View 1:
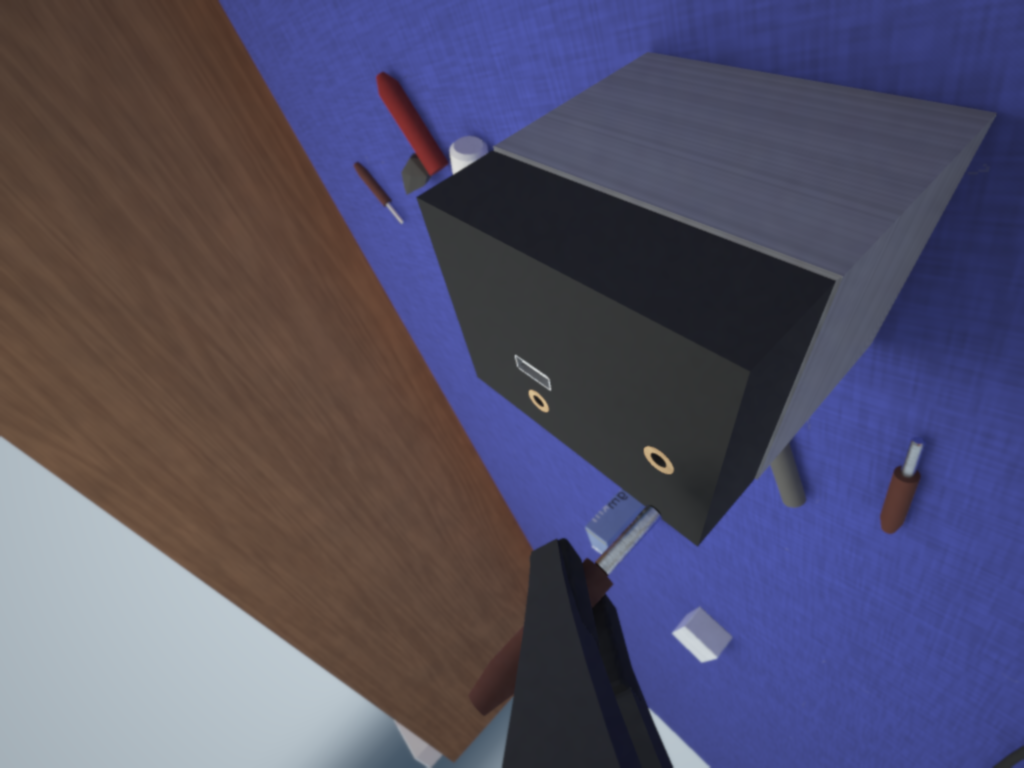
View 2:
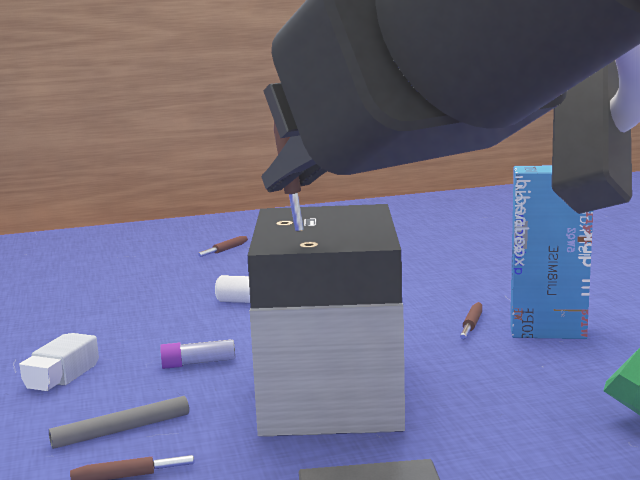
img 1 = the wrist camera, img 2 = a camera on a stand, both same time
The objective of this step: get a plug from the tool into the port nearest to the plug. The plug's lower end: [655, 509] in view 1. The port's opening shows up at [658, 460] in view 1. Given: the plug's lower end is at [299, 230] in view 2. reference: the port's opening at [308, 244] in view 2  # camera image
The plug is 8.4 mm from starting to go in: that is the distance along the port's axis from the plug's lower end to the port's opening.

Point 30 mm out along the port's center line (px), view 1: [567, 556]
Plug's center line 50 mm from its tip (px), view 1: [489, 691]
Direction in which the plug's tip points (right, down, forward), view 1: [0.72, -0.66, 0.22]
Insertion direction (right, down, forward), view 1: [0.72, -0.60, 0.34]
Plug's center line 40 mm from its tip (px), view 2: [284, 143]
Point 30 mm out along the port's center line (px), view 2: [306, 180]
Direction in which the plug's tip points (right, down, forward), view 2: [0.16, 0.96, 0.24]
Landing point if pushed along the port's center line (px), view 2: [300, 248]
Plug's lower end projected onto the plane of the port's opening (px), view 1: [679, 484]

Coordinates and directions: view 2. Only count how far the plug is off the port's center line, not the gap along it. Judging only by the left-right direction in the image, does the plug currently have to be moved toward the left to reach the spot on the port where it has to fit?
No

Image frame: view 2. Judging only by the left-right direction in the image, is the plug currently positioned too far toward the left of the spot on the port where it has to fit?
Yes

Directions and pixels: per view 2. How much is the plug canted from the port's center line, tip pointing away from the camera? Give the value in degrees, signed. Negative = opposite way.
-2

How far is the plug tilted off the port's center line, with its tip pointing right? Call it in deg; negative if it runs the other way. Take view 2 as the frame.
7

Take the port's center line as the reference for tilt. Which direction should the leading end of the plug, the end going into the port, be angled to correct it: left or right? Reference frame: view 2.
left

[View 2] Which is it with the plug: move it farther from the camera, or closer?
Move it farther from the camera, 6 mm.

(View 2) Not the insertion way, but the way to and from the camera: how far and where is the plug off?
6 mm too close to the camera
